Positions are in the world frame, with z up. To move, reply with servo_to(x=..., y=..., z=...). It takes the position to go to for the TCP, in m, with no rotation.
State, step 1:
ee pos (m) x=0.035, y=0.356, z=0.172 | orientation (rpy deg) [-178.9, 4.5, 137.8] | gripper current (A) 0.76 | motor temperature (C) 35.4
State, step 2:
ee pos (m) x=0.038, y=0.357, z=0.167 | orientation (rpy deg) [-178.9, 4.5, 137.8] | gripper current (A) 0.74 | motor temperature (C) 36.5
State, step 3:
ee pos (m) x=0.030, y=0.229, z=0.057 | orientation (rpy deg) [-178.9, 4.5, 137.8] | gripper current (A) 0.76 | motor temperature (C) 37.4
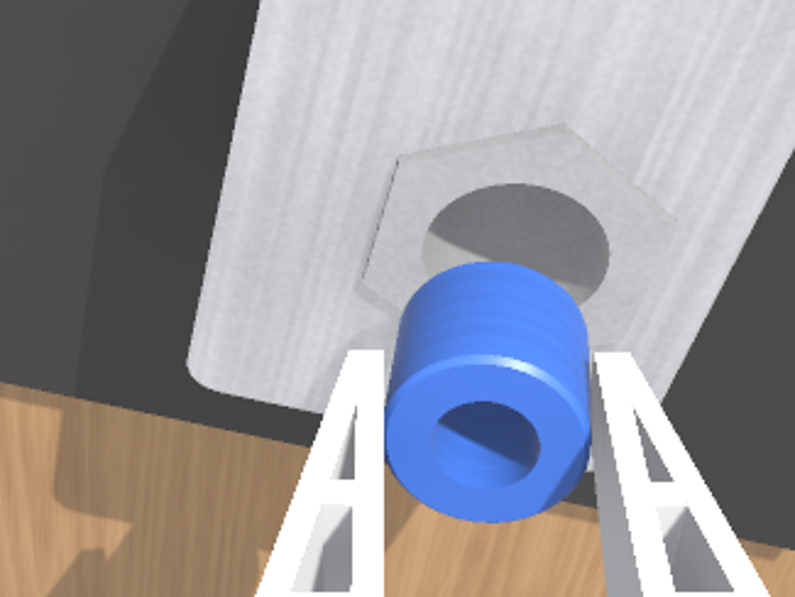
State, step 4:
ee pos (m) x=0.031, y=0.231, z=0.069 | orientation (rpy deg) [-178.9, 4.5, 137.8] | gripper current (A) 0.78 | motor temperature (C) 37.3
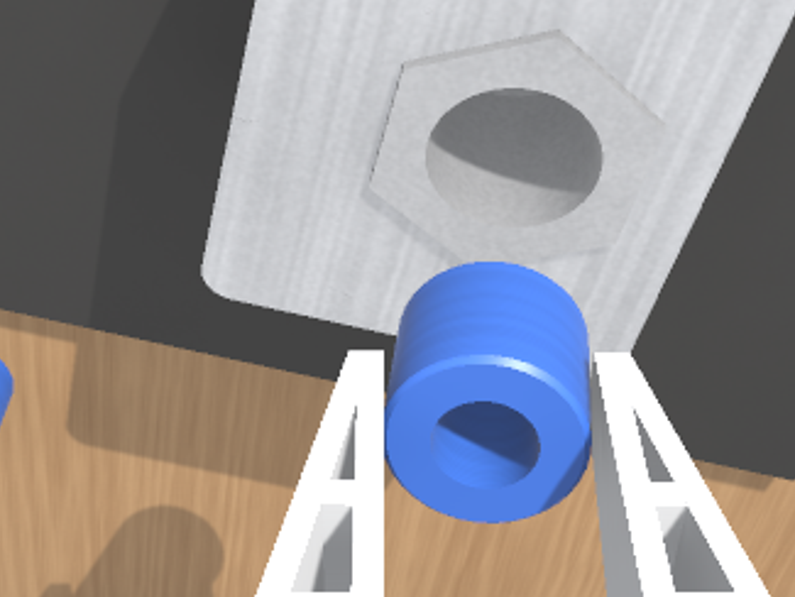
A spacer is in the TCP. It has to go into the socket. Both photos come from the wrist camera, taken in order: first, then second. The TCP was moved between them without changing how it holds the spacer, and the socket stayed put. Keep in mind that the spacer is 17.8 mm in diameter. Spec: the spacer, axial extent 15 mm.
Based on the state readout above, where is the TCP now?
x=0.031, y=0.231, z=0.069

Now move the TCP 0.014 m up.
servo_to(x=0.031, y=0.231, z=0.083)

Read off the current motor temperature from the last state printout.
37.3 C

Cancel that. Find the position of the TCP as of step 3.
x=0.030, y=0.229, z=0.057
